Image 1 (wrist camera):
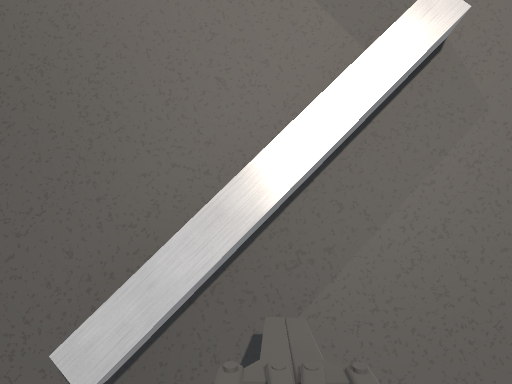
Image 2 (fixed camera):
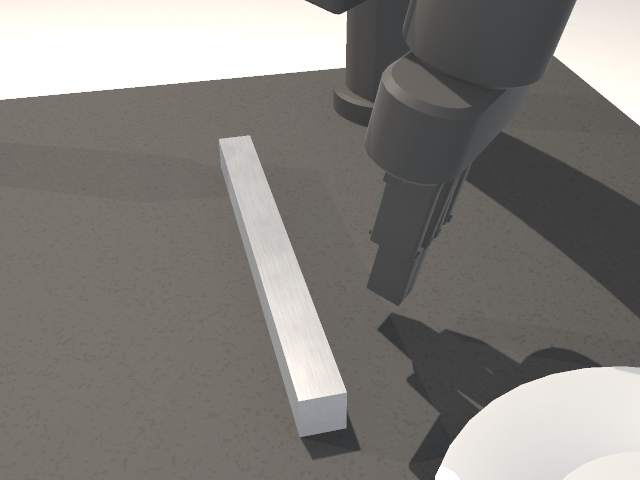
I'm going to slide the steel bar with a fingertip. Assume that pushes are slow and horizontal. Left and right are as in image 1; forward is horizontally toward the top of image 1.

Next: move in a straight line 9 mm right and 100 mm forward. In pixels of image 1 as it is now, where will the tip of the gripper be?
[297, 135]

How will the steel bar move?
It slides along with almost no turn.

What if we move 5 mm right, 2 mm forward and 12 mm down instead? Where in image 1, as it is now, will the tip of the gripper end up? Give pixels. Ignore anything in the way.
[294, 332]
